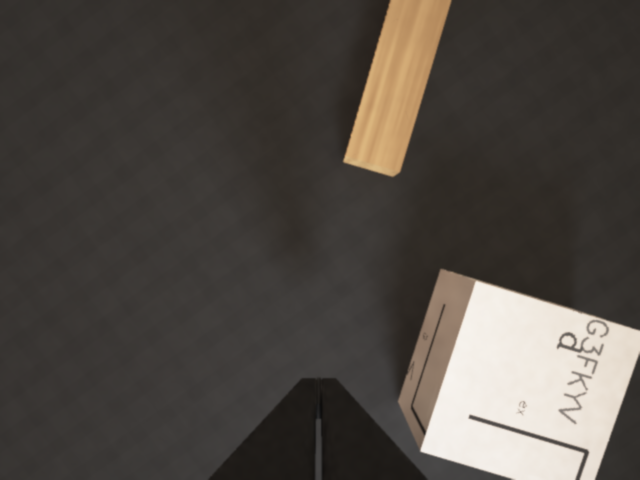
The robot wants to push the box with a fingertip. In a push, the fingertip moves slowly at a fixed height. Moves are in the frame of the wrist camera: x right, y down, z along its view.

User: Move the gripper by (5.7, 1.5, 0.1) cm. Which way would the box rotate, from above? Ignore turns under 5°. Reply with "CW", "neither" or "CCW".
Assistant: CCW

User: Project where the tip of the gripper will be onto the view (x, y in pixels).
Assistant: (449, 417)

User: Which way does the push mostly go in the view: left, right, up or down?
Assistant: right

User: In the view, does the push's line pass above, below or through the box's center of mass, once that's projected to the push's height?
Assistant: Below it
